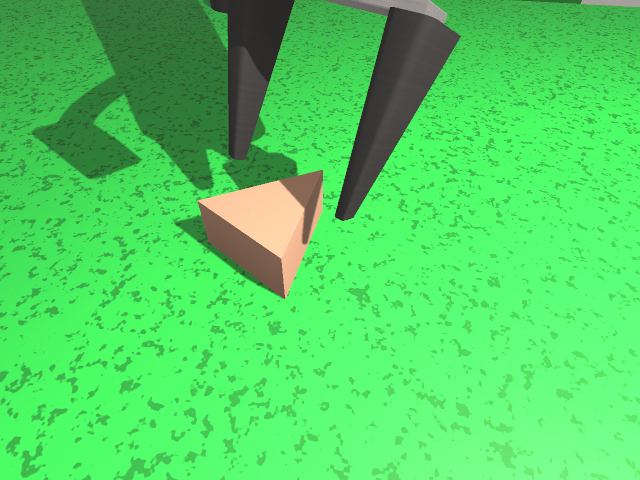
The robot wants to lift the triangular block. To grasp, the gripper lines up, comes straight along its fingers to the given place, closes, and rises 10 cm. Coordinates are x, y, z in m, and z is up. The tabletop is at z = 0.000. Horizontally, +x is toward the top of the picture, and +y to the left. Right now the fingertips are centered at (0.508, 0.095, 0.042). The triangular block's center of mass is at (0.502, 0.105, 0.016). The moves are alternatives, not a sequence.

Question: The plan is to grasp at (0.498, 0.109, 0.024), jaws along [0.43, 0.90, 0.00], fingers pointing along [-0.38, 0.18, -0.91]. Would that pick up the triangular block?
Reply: Yes

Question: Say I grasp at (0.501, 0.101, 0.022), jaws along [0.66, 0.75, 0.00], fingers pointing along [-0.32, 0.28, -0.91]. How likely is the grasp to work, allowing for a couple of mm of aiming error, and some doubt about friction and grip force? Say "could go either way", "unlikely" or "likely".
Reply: likely

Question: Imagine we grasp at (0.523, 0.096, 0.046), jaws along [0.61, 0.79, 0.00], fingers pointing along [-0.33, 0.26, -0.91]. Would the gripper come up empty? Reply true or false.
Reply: true

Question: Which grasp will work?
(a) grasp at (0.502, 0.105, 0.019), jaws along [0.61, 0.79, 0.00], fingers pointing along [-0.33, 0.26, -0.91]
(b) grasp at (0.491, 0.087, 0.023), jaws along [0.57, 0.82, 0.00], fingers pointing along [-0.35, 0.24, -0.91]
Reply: (a)

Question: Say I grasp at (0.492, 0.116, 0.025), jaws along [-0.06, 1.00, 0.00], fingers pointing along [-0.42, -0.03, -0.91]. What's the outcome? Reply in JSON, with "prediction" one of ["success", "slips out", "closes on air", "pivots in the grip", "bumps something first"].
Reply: {"prediction": "slips out"}

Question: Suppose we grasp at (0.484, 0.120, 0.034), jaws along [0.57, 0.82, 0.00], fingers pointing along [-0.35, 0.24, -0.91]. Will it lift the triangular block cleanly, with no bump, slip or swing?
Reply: No

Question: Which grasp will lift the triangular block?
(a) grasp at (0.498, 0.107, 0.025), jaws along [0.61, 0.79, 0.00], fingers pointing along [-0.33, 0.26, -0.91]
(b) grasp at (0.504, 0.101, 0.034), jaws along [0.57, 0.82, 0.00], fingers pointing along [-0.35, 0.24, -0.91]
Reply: (a)

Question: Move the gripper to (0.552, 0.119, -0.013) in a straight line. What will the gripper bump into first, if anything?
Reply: The triangular block
